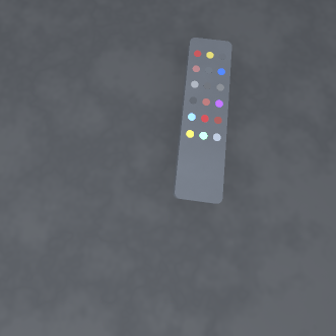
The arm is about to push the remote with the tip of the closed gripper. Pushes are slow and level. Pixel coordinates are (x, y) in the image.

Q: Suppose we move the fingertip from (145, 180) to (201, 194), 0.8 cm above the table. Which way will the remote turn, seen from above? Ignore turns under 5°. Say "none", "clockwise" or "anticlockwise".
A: anticlockwise
